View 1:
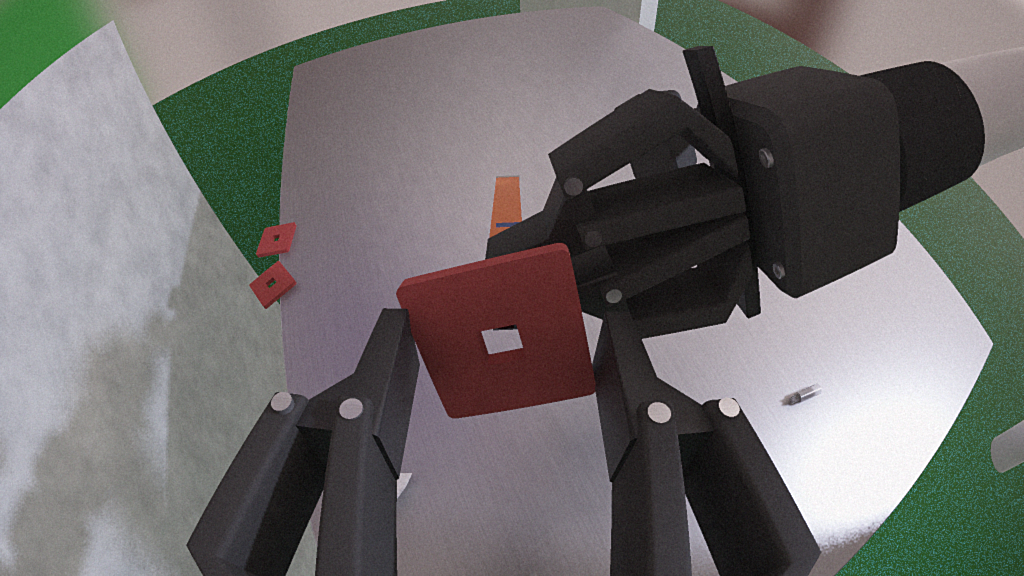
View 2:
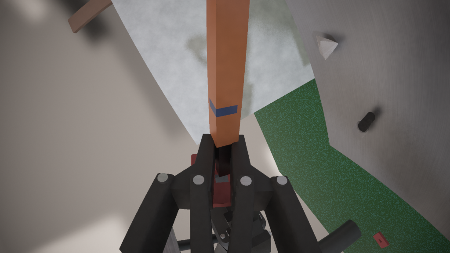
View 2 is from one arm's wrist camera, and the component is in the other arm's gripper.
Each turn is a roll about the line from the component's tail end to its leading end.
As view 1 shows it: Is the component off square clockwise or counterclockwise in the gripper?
counterclockwise
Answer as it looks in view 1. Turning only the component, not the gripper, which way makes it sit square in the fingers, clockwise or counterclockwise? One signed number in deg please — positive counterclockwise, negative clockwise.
-15.5
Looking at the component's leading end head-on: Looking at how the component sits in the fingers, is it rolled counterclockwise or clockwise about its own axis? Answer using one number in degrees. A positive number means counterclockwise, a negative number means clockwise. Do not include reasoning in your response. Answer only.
-15.5
